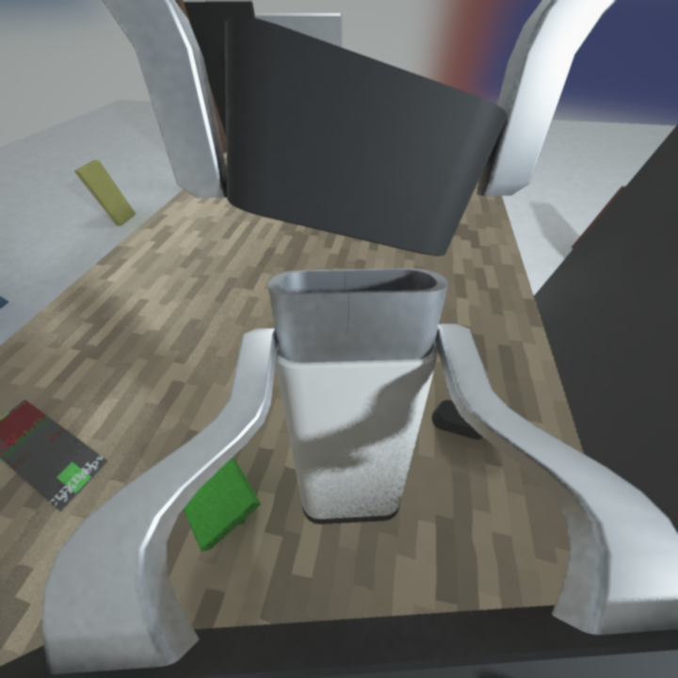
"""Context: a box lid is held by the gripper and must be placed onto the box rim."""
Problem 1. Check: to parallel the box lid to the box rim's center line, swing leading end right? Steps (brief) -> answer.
Leading end at (343, 226)
20 mm back along its center line: (371, 96)
If it were straight, that would be at (343, 91)
The difference has a component of 28.7 px right
At about 6.26 px/mm, that's 28.7 / 6.26 = 4.6 mm
Its tail end leans asin(4.6 / 20) = 13° that way, so its leading end points left
Final answer: Yes
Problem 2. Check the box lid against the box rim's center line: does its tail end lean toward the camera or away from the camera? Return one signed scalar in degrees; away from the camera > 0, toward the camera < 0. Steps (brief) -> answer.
If it were straight, the box lid would be seen about 80° from end-on
It's seen about 80° from end-on
Its tail end leans 80 - 80 = 0°
Final answer: 0
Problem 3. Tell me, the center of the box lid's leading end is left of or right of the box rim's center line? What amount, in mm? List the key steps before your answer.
Leading end at (343, 226), box rim at (358, 280)
Gap along the axis ≈ 11.5 mm
Pushed straight on, it lands at (343, 280)
Its miss has a component of 14.7 px left
Scale that way ≈ 4.4 px/mm
Offset = 14.7 / 4.4 = 3.3 mm
Final answer: 3.3 mm left
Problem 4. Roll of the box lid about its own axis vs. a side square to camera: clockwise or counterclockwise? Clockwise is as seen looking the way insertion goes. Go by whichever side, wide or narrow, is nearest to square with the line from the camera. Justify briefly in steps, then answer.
Across its leading end, its midline runs from (231, 199) to (441, 249)
Square to the camera, that would run from (234, 198) to (444, 252)
So it's rolled about 5° counterclockwise
Final answer: Counterclockwise
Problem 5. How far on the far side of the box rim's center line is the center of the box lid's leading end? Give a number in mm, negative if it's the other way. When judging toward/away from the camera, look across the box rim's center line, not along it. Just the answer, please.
-0.2
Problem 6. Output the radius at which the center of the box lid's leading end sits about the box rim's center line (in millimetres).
3.3
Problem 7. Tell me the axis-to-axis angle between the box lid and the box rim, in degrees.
13
